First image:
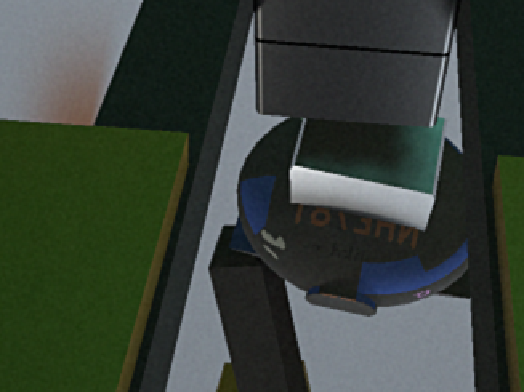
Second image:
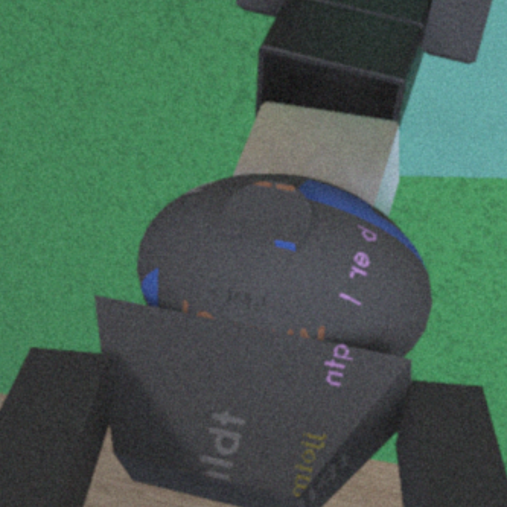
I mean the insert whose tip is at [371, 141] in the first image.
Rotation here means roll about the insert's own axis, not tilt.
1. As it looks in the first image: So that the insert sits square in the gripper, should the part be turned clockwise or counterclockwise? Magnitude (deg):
10° counterclockwise
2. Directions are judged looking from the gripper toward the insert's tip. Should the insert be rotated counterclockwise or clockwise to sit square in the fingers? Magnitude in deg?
10° clockwise
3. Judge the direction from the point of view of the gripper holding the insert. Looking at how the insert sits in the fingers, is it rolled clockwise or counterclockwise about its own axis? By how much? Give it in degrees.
10° counterclockwise
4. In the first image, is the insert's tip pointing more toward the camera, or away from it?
toward
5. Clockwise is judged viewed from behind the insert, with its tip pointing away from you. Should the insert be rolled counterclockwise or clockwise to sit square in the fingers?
clockwise
